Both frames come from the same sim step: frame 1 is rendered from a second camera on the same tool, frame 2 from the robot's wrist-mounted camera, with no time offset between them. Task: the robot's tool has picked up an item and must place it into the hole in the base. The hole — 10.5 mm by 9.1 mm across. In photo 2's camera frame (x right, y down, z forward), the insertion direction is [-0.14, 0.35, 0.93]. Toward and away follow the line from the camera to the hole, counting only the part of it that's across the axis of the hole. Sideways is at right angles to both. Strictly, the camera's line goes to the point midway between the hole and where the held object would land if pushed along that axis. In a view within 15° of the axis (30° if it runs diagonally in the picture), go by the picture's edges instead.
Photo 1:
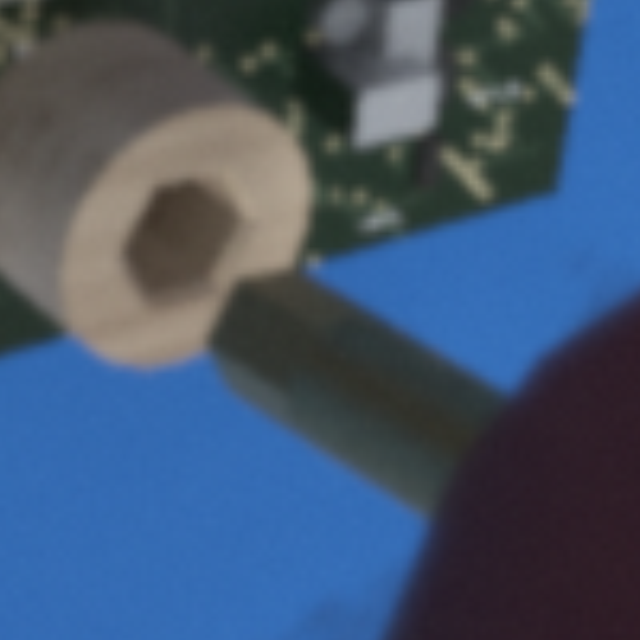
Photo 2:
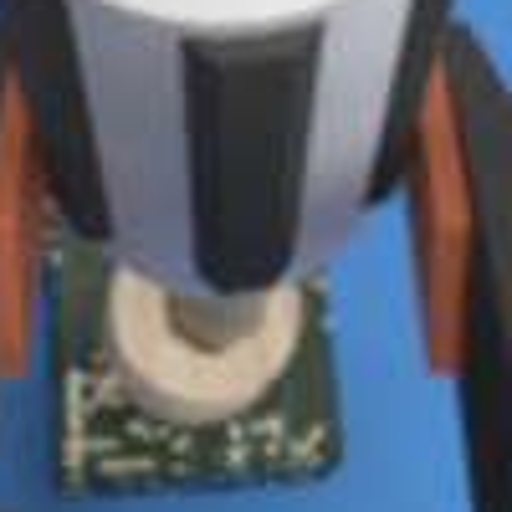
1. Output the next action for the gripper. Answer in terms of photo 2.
Tilt the item's tail end 6° right and 5° farther from the camera, pivoting on its tip. Roll it 5° counterclockwise, as seen from its tail end. Move the item 1.4 mm left and 1.9 mm farther from the camera. Then slide it straight in.
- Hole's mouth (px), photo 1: (189, 239)
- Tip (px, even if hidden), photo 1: (257, 326)
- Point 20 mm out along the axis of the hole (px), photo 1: (367, 383)
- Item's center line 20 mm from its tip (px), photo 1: (445, 443)
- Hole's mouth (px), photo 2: (206, 307)
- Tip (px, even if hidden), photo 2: (222, 304)
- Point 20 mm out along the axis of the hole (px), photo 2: (232, 260)
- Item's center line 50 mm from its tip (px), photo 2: (222, 171)
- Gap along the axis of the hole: 11.0 mm
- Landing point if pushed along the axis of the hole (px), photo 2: (208, 328)
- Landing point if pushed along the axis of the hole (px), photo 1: (161, 248)
